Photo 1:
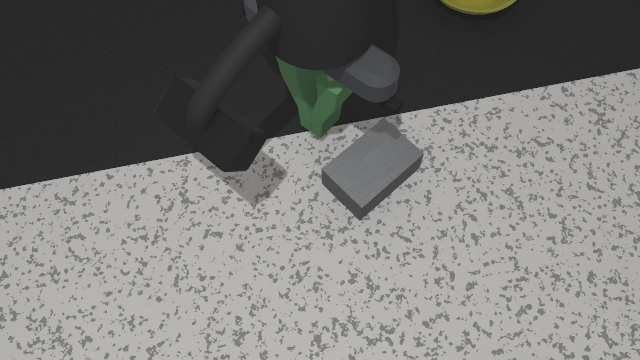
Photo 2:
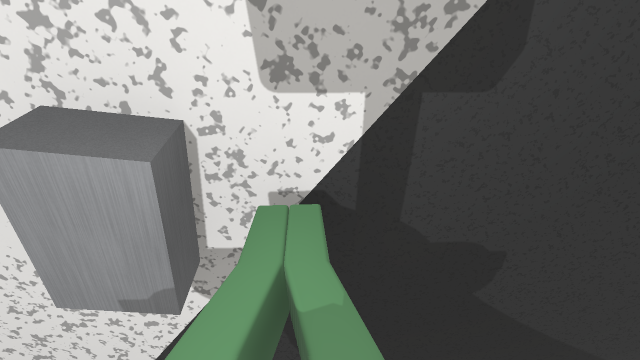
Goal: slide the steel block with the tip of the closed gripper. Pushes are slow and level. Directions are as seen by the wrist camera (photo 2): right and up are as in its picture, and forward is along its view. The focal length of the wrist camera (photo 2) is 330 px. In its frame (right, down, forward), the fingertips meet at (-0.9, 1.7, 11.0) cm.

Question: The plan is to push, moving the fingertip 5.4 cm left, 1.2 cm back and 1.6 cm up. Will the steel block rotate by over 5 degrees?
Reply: Yes.
